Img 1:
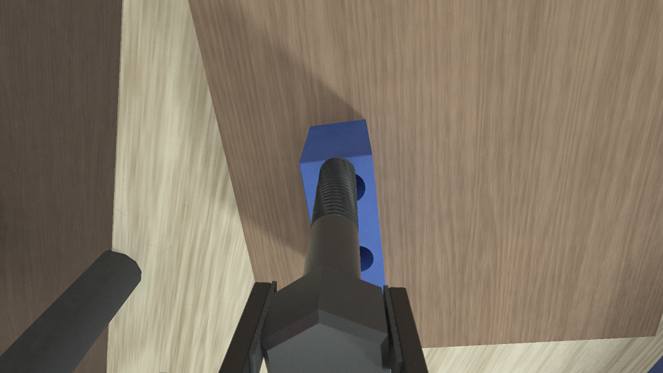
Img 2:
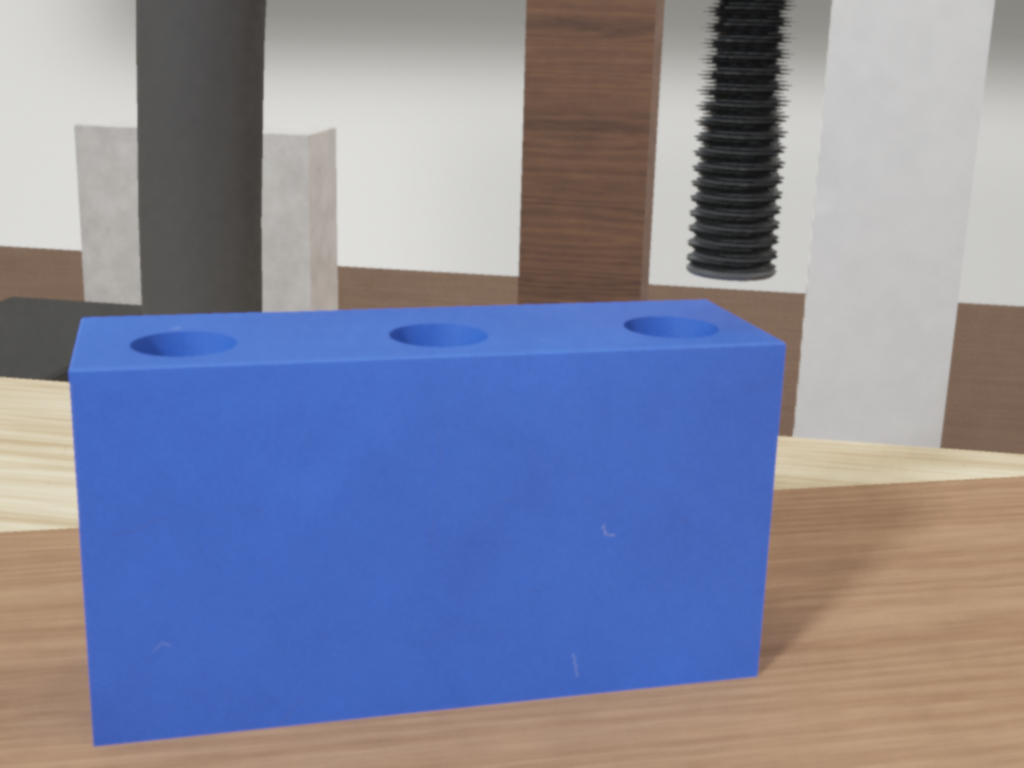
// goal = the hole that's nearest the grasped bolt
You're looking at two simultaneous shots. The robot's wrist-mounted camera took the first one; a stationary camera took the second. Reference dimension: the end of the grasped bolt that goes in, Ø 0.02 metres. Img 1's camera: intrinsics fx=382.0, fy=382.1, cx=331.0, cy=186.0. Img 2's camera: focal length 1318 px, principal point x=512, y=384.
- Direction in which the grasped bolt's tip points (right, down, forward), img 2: [-0.03, 0.96, 0.27]
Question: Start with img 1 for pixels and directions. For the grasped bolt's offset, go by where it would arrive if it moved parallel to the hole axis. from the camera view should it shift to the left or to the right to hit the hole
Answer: to the right
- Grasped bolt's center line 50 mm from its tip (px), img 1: x=334, y=218
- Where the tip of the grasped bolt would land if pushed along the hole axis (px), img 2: x=727, y=320
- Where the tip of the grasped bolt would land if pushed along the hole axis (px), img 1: x=337, y=166
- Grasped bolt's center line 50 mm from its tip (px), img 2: x=748, y=33
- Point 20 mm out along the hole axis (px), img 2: x=676, y=233
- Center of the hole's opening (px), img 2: x=671, y=327
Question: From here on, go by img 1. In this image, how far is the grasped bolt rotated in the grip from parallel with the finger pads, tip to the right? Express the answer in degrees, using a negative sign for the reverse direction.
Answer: 0
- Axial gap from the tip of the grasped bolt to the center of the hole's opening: 10.6 mm
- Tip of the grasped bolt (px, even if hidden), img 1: x=337, y=173
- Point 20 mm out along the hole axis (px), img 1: x=348, y=204
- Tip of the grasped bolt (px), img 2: x=730, y=272
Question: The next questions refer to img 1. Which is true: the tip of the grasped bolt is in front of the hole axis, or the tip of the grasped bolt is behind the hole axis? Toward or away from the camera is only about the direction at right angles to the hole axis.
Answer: In front
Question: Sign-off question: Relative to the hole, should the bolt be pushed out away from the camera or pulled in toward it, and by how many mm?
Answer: Out away from the camera, 13.8 mm
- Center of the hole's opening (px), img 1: x=348, y=188
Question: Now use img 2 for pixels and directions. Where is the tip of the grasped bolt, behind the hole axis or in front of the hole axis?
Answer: Behind
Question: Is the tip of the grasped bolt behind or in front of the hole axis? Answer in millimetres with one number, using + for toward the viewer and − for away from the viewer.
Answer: -9.5
